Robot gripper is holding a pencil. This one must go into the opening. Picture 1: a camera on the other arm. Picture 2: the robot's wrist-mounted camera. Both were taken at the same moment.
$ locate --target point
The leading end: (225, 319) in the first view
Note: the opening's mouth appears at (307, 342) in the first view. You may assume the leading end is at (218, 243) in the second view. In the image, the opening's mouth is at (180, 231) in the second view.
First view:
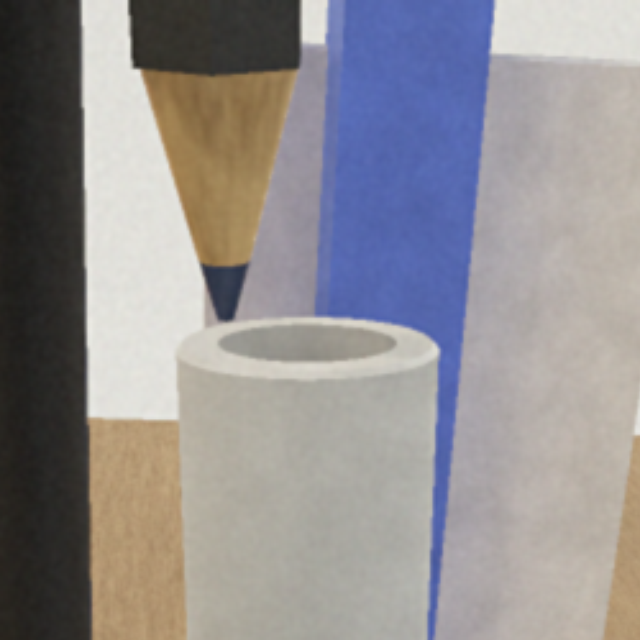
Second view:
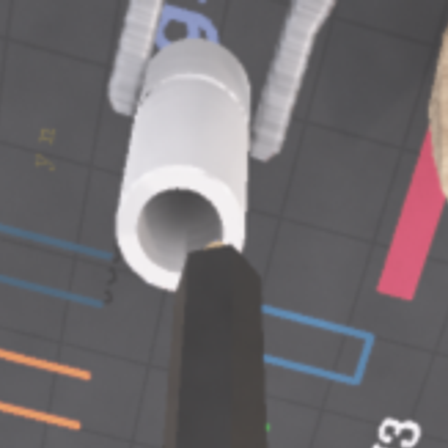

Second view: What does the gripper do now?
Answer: Swing the pencil's back end 5 degrees further from the camera, pivoting on its leading end. Shift the pencil 5 mm to the left. Then slide it straight in.
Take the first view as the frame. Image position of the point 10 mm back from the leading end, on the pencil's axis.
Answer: (221, 148)
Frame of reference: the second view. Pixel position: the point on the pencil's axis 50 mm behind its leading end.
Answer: (215, 408)
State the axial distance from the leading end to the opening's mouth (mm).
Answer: 2 mm
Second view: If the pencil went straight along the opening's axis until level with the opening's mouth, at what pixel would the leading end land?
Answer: (219, 238)
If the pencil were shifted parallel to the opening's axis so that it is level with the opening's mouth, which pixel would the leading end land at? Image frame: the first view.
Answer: (226, 344)
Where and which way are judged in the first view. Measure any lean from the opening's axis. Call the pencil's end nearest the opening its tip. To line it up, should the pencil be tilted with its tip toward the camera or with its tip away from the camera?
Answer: Tilt it 5° with its tip toward the camera.
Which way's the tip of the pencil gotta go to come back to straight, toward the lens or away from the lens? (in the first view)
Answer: Toward
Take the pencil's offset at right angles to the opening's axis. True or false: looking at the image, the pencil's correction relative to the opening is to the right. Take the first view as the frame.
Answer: True
